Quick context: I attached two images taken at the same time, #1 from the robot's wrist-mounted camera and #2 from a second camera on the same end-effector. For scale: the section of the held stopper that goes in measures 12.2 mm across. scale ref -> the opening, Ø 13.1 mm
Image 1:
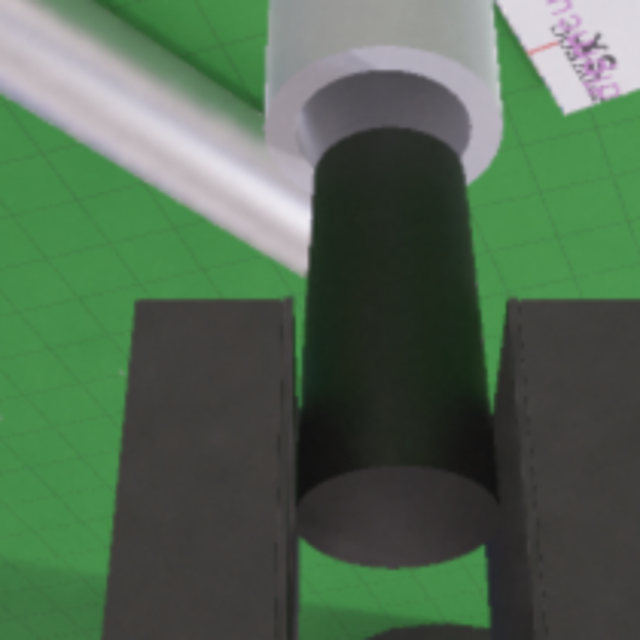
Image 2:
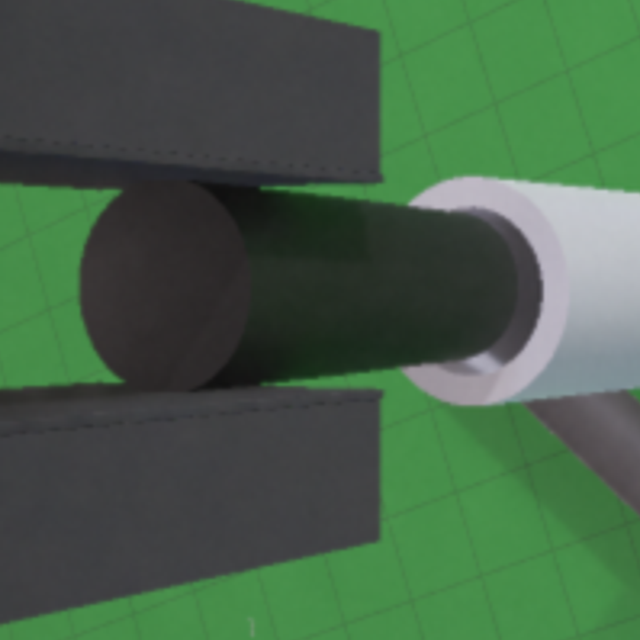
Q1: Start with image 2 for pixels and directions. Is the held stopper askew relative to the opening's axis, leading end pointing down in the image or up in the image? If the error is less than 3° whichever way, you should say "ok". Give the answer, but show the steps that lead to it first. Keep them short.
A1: Leading end at (453, 286)
20 mm back along its center line: (263, 286)
If it were straight, that would be at (263, 286)
The difference has a component of 0.0 px up in the image
At about 15.69 px/mm, that's 0.0 / 15.69 = 0.0 mm
Its tail end leans asin(0.0 / 20) = 0° that way
Answer: ok
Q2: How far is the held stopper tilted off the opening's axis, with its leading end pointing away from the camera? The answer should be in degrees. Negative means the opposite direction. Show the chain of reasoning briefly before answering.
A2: Leading end at (453, 286)
20 mm back along its center line: (263, 286)
If it were straight, that would be at (263, 286)
The difference has a component of 0.0 px towards the camera
At about 12.73 px/mm, that's 0.0 / 12.73 = 0.0 mm
Its tail end leans asin(0.0 / 20) = 0° that way
Answer: 0
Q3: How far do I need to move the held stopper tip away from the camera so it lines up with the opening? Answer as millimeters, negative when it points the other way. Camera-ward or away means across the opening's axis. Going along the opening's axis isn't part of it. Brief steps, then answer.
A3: Image 2: leading end at (453, 286), opening at (469, 291)
Image 1: leading end at (389, 179), opening at (383, 132)
Let g be the gap along the axis, d the offset away from image 2's camera, and s the offset downward in image 2
s ≈ -0.4 mm
In image 2 it looks 1.1 mm out along the axis: 0.58 g + 0.82 d = 1.1
In image 1 it looks 3.4 mm out along the axis: 0.73 g - 0.68 d - 0.02 s = 3.4
Solving: g = 3.6 mm, d = -1.2 mm
Answer: 1.2
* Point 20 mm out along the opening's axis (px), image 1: (388, 353)
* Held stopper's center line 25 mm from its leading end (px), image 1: (396, 474)
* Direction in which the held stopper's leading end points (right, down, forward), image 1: [0.00, -0.78, 0.62]
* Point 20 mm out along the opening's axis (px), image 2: (288, 292)
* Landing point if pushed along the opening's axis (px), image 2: (482, 286)
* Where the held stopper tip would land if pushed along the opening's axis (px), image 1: (388, 143)
